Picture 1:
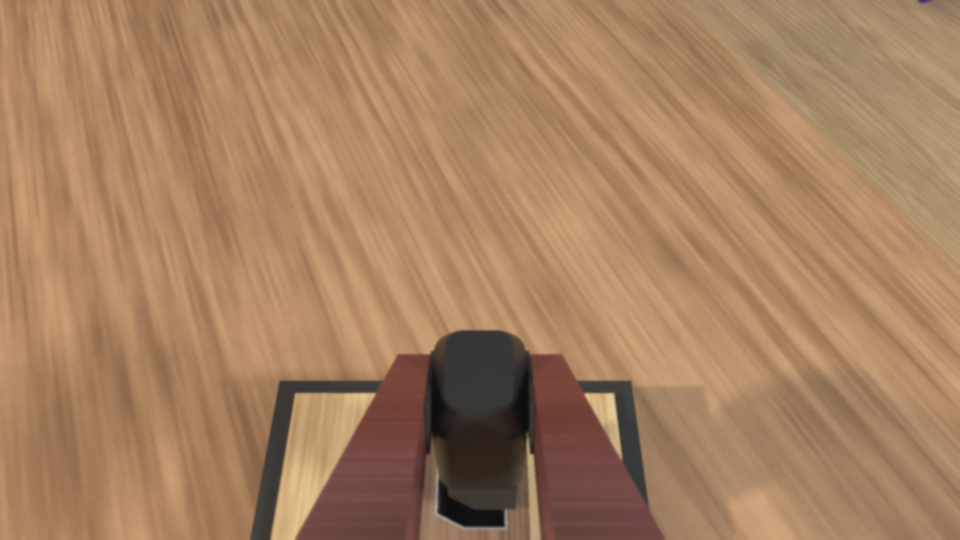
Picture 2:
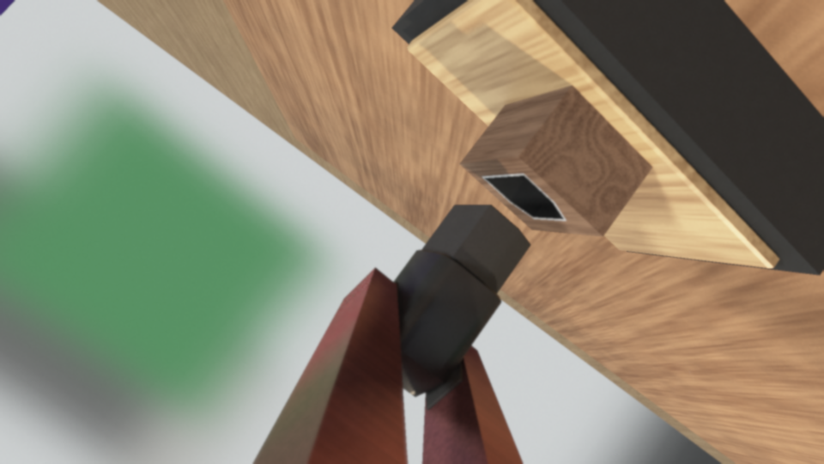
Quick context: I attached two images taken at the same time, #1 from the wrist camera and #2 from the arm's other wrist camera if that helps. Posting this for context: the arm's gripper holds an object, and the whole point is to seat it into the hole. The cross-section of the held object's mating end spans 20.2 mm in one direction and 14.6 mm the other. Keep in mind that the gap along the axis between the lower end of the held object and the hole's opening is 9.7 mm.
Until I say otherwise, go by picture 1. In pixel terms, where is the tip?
x=482, y=465

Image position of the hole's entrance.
x=471, y=483

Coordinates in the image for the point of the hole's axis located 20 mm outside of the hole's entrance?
x=470, y=443

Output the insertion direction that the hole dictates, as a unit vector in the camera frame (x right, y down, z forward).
[0.00, 0.63, 0.78]

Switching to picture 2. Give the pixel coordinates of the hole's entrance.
x=525, y=197

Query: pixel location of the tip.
x=494, y=223

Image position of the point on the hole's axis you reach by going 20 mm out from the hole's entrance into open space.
x=475, y=265

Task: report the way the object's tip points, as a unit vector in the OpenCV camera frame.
[0.59, -0.79, 0.17]

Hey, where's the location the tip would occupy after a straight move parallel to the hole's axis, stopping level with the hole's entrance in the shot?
x=519, y=190

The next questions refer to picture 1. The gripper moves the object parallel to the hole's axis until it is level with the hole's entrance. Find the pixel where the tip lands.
x=482, y=484

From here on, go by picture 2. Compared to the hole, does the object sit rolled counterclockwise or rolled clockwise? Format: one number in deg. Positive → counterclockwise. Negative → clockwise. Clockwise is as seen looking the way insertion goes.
0.0

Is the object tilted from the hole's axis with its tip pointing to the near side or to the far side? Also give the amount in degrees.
0.5 degrees to the far side

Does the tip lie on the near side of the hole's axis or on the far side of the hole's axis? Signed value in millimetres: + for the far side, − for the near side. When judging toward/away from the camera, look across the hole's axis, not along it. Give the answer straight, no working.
-1.2

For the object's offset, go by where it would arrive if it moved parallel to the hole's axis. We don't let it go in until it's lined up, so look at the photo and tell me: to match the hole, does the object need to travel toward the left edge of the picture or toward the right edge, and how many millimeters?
Toward the right edge, 2.2 mm

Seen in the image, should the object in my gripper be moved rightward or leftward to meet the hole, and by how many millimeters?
Rightward, 2.2 mm

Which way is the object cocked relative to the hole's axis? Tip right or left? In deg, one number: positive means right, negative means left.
-1.2
